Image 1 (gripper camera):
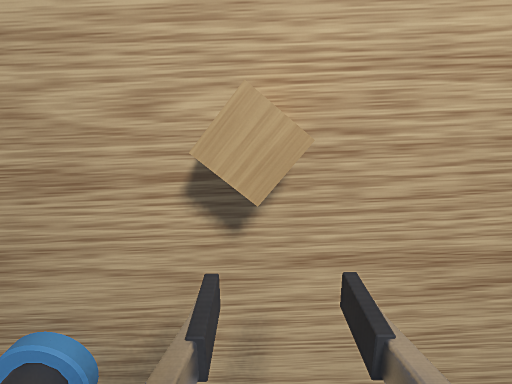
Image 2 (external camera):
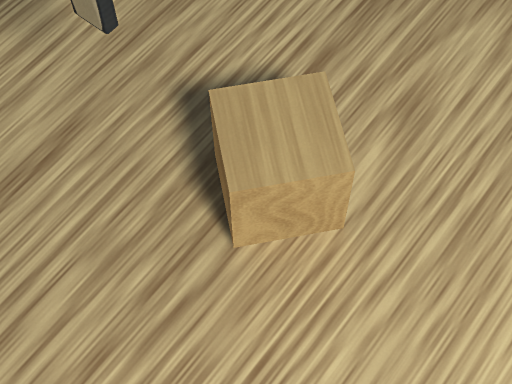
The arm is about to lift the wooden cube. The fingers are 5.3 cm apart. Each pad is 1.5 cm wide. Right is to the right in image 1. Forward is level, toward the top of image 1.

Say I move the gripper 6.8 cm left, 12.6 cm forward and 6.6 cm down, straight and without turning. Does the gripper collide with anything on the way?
No

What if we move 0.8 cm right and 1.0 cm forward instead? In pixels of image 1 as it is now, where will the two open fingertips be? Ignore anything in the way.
[238, 270] and [361, 269]

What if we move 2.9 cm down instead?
[226, 259] and [325, 257]

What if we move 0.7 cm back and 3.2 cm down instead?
[227, 267] and [324, 266]

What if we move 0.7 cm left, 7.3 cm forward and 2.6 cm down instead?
[206, 117] and [322, 115]
